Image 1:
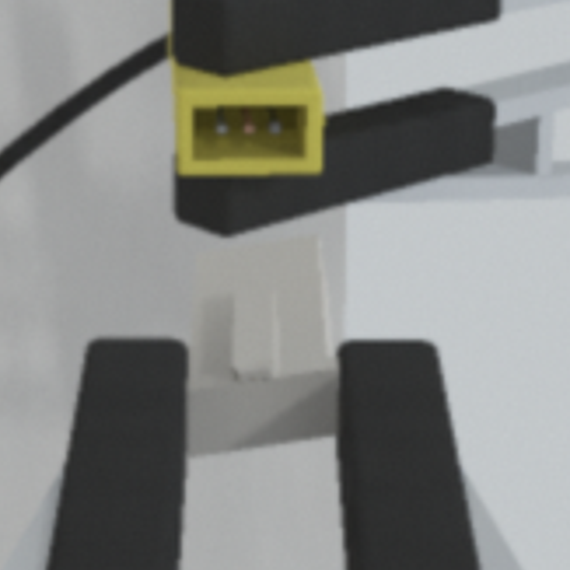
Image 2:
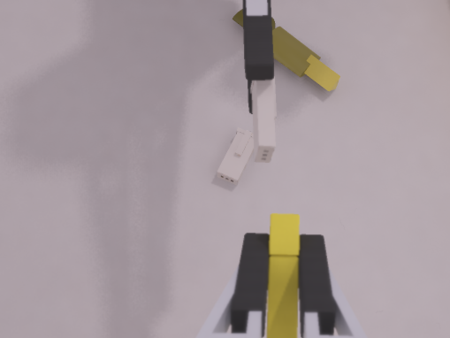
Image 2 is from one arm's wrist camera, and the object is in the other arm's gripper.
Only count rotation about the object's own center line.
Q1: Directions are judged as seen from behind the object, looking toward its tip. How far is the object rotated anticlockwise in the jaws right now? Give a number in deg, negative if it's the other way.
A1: 10

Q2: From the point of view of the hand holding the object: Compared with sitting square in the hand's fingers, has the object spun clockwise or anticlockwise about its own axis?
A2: Anticlockwise

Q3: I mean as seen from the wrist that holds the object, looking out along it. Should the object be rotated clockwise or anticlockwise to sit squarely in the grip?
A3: Clockwise

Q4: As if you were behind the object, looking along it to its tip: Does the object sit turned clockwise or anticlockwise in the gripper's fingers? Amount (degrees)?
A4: 10 deg anticlockwise
